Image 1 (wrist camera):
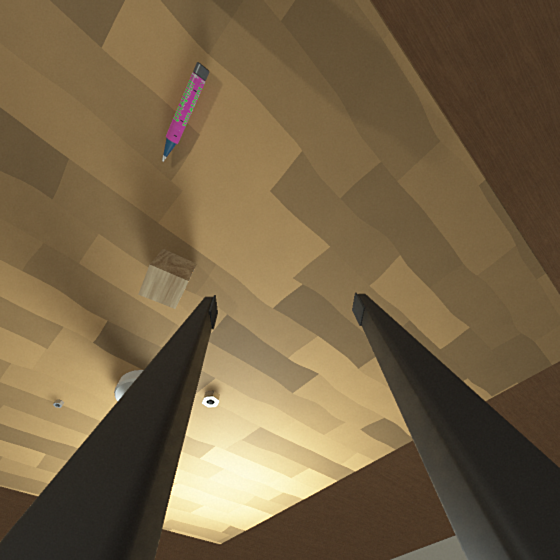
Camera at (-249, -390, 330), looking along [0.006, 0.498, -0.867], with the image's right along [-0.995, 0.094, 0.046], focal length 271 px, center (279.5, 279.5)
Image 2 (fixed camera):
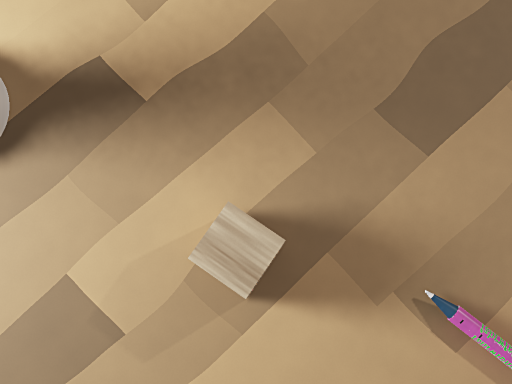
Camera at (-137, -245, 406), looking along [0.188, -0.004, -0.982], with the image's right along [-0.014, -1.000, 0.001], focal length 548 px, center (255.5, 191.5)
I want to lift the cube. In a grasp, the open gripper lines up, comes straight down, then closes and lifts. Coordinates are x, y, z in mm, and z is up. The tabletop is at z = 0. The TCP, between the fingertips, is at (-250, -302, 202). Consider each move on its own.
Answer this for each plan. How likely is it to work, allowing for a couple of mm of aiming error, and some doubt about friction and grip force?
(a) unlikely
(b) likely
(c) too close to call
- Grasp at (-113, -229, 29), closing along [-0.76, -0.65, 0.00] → b
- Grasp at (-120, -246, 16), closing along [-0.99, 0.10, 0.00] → a
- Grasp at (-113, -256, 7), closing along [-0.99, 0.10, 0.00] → a
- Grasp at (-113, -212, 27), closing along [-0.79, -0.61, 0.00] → c
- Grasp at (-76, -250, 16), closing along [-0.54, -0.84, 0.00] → a
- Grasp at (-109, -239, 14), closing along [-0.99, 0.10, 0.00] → b
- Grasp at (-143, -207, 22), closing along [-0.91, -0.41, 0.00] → a
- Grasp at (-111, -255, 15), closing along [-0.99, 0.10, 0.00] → a
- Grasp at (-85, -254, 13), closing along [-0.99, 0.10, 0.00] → a
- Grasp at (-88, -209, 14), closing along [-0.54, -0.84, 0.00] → a
